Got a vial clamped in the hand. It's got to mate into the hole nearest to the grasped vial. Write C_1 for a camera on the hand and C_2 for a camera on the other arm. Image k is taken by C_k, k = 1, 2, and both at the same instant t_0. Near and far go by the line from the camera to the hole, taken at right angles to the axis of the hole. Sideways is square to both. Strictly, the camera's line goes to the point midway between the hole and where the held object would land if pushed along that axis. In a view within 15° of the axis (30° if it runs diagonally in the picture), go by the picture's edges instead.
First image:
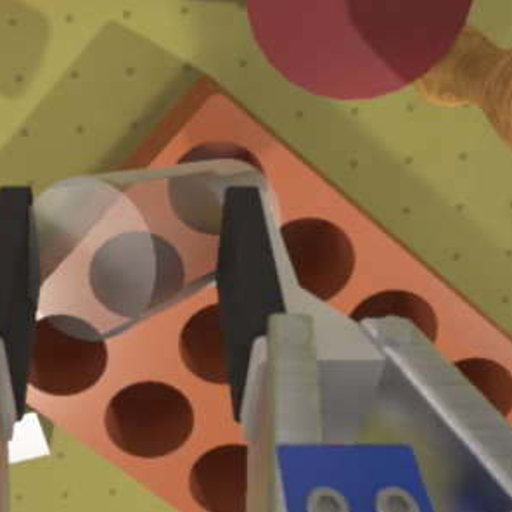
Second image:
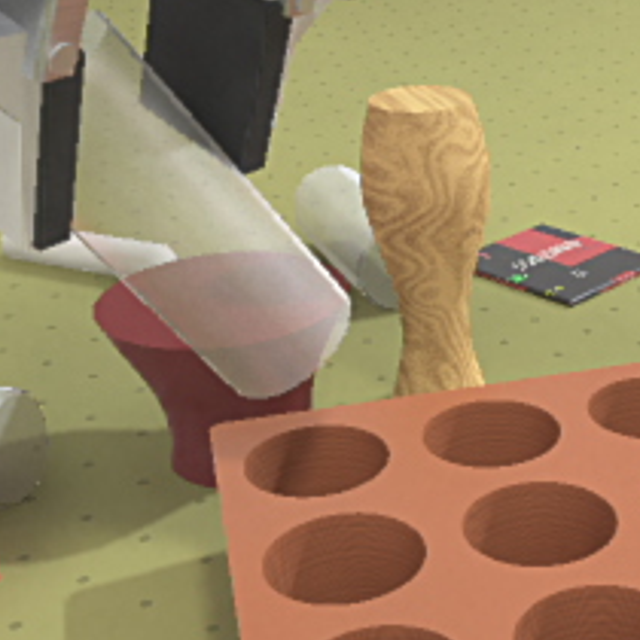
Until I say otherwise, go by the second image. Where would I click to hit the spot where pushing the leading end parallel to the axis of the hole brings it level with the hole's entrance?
(307, 457)

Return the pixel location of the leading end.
(292, 343)

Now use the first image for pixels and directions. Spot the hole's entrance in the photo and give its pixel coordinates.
(217, 188)

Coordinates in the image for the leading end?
(228, 213)

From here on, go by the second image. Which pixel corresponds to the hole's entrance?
(316, 459)

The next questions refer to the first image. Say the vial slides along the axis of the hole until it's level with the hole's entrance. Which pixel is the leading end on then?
(216, 181)

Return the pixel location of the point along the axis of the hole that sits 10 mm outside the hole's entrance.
(221, 200)

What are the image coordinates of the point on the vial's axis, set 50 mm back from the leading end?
(133, 242)

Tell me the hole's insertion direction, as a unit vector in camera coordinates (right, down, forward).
[0.00, -0.27, 0.96]

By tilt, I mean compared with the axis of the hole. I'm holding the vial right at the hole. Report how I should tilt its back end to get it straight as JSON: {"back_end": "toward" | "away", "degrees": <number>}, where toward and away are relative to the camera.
{"back_end": "away", "degrees": 24}

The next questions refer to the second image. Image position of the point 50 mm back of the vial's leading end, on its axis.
(113, 154)

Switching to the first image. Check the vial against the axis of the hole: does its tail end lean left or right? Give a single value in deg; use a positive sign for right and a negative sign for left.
-23

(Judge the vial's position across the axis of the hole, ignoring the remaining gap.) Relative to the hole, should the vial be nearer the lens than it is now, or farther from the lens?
Farther

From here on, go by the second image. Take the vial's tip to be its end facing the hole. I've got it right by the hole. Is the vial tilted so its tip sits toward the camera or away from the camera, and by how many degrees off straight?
Tip away from the camera, 13°

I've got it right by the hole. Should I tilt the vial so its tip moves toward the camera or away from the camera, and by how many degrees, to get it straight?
Tip toward the camera, 13°
